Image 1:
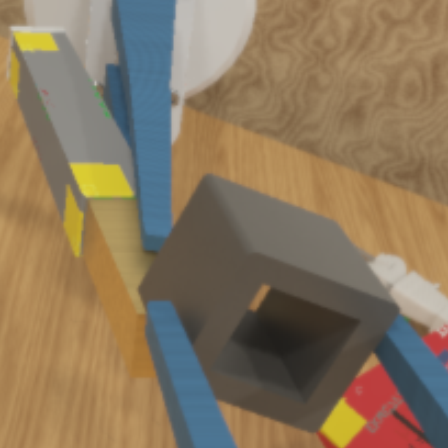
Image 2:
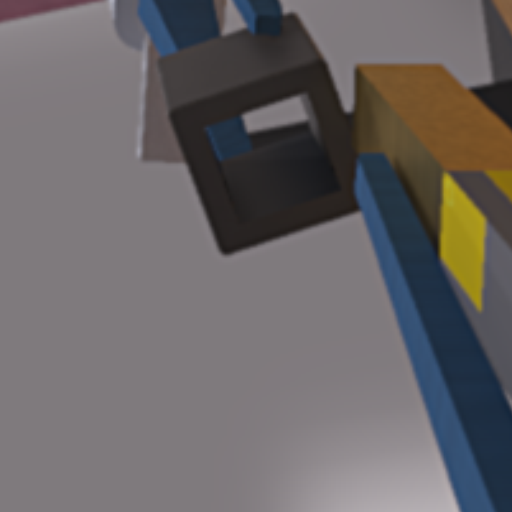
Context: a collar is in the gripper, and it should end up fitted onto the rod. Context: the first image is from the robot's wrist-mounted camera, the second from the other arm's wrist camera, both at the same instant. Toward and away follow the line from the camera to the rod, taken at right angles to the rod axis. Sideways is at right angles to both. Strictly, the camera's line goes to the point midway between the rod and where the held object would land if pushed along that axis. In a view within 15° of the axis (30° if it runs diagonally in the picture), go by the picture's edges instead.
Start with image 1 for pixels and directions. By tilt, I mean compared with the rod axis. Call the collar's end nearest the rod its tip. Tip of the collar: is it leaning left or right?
Right.

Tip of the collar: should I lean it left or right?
Left.

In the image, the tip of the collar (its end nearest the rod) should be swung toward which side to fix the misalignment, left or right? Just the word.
left

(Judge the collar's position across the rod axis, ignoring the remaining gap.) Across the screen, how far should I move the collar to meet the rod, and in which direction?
14.9 mm to the left

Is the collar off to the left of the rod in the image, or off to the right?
It's off to the right.

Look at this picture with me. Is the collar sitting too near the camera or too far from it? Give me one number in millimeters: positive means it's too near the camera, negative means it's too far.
+9.8 mm

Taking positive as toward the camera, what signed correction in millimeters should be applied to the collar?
-9.8 mm

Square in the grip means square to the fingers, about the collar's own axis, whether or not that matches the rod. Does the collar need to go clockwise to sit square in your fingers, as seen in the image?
No

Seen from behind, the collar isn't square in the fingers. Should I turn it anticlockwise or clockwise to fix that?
anticlockwise

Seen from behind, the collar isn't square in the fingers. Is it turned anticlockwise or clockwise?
clockwise

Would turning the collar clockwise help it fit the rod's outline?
No.

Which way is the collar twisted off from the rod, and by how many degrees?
Clockwise, 20.9°

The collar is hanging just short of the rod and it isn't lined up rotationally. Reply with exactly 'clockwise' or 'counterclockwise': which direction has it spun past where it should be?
clockwise

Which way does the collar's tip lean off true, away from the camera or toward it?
Toward

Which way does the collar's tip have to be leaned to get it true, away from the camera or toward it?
Away

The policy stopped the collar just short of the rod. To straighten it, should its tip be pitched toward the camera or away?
Its tip should be pitched away from the camera.
